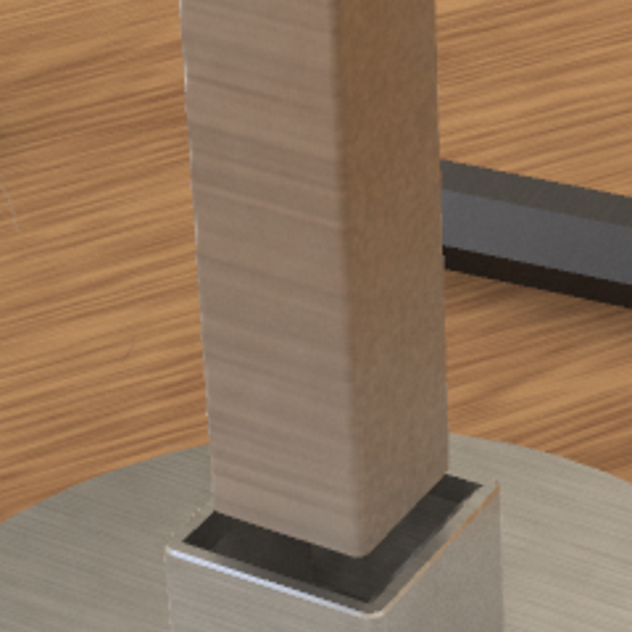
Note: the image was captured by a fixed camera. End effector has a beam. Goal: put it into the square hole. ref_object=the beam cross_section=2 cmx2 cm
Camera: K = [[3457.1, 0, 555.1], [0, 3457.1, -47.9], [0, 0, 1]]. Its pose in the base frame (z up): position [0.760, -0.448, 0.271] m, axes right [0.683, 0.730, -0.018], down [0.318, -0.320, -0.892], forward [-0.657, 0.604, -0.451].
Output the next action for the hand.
It's lined up and straight, so slide it straight in.

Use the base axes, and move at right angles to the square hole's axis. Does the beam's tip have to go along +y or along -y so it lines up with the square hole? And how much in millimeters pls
0 mm

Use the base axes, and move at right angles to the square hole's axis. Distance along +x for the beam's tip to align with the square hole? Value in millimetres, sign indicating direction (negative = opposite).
0

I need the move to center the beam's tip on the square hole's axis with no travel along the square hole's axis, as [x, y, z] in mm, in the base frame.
[0.2, -0.2, 0.0]

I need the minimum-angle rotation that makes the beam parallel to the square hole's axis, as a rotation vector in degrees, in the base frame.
[0, 0, 0]

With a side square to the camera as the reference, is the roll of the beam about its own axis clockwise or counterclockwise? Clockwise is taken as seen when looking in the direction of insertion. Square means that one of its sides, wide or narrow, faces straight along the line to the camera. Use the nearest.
Clockwise
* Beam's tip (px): [332, 486]
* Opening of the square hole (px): [333, 513]
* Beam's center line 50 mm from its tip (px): [313, 97]
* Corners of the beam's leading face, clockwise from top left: [208, 509], [304, 417], [454, 463], [362, 559]
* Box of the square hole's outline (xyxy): [206, 442, 458, 589]
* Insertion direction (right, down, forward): [0.02, 0.89, 0.45]
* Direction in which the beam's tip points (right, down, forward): [0.01, 0.89, 0.45]
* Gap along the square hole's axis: 3 mm
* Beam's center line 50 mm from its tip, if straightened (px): [310, 96]
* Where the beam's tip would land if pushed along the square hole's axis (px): [334, 511]
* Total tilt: 0.4°
